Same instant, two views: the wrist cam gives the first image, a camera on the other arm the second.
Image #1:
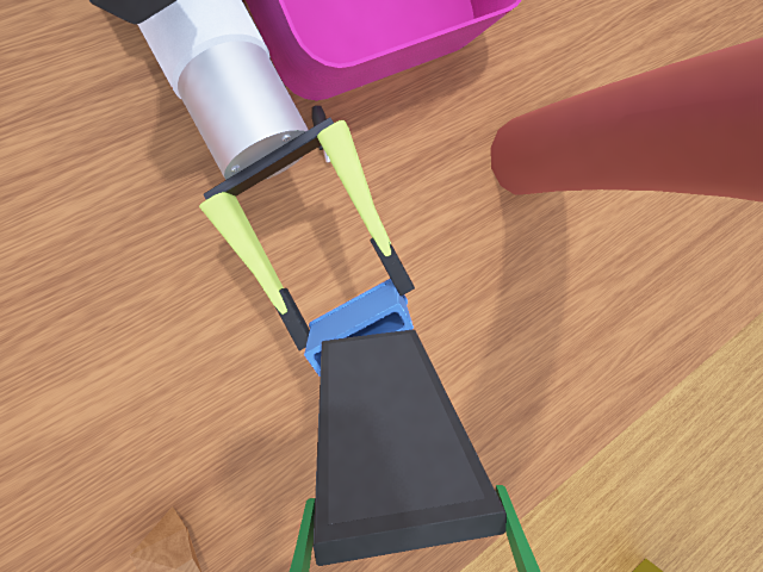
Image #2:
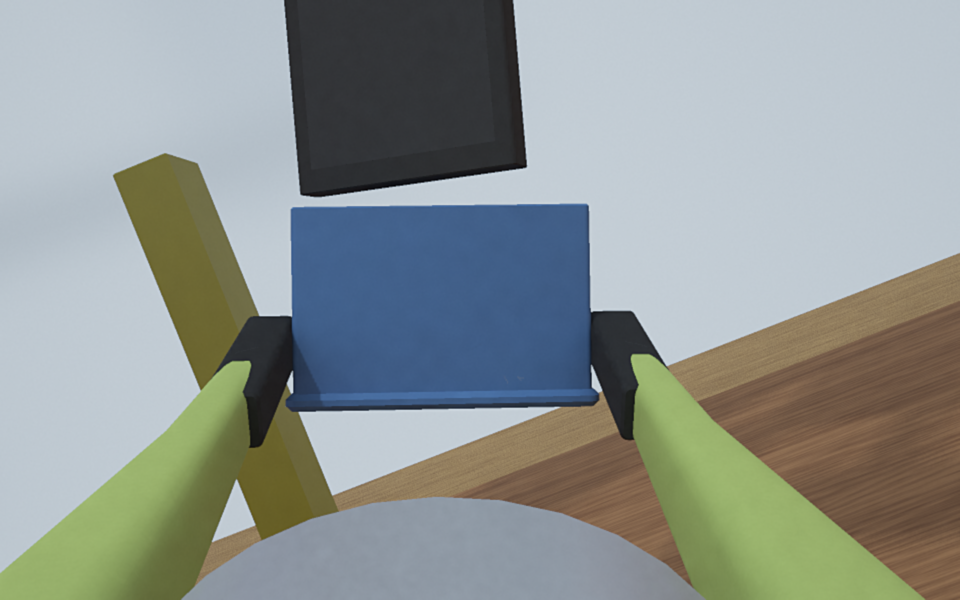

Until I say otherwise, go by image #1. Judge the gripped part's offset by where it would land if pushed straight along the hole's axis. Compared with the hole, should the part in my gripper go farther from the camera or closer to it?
It should go farther from the camera.
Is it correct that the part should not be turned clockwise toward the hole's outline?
Yes
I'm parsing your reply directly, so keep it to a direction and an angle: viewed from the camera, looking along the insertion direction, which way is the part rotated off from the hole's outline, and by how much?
clockwise 24°
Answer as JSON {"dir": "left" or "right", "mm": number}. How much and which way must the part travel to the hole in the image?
{"dir": "left", "mm": 5.8}
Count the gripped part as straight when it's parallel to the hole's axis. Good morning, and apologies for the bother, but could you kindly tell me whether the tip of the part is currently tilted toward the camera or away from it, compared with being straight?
Away
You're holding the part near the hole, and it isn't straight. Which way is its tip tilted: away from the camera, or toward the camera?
away
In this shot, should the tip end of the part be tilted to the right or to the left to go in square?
It should be tilted to the right.
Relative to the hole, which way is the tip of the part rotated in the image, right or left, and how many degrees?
Left, 3 degrees
